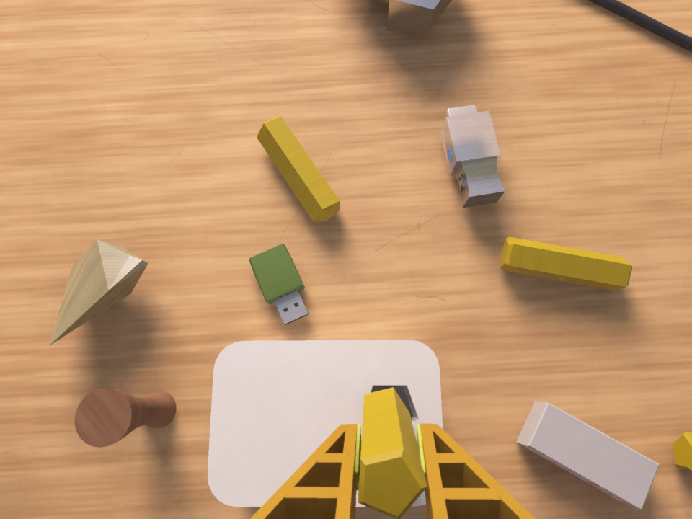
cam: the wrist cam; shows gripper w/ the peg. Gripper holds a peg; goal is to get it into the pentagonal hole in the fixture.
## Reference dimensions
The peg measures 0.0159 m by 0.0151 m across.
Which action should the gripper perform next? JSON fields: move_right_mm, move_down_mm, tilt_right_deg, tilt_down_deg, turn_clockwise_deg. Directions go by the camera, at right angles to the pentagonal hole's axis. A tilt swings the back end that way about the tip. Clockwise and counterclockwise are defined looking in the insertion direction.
{"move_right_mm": 2.4, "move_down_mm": 0.1, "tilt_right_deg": 2, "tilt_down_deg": -14, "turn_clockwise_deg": 14}

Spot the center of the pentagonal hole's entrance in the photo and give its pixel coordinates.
[390, 409]

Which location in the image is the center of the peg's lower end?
[383, 409]

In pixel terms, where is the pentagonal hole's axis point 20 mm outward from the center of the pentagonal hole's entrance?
[395, 413]

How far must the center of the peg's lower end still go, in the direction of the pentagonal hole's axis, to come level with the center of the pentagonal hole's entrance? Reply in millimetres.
Unclear from nearly end-on: probably 0 to 6 mm. A look from the side would settle it.

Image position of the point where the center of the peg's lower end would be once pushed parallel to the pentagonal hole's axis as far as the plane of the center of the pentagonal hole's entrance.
[383, 409]
